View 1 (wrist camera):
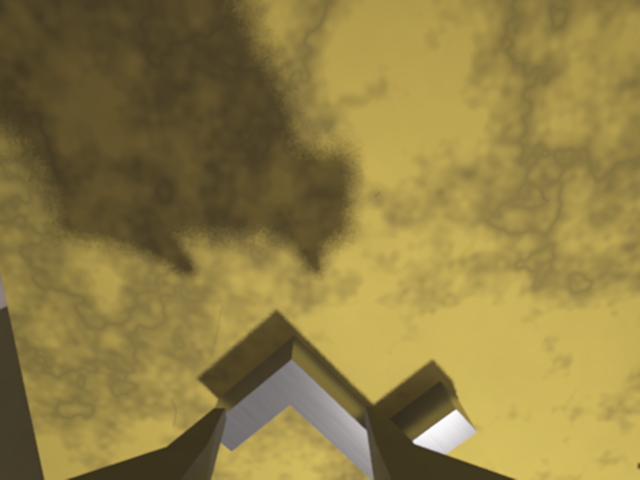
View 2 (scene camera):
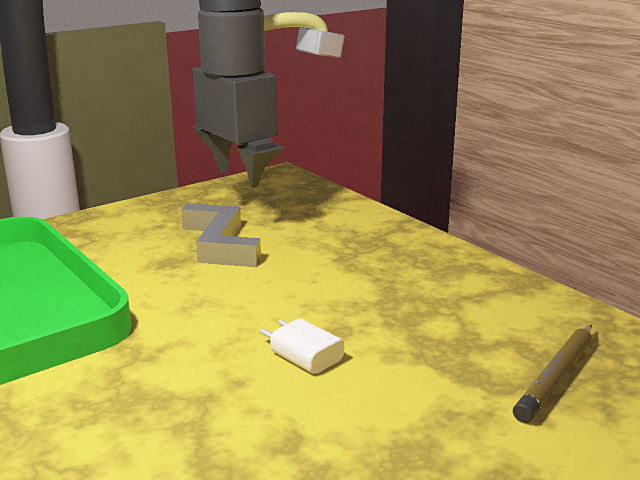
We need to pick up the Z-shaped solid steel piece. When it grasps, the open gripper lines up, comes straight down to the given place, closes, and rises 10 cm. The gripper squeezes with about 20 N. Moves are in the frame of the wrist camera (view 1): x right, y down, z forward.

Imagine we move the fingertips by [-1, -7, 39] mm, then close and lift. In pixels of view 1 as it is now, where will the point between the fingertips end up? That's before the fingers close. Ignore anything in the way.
[300, 358]

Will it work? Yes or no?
No

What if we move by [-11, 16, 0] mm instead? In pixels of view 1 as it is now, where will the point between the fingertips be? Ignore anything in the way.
[266, 455]

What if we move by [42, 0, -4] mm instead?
[410, 418]
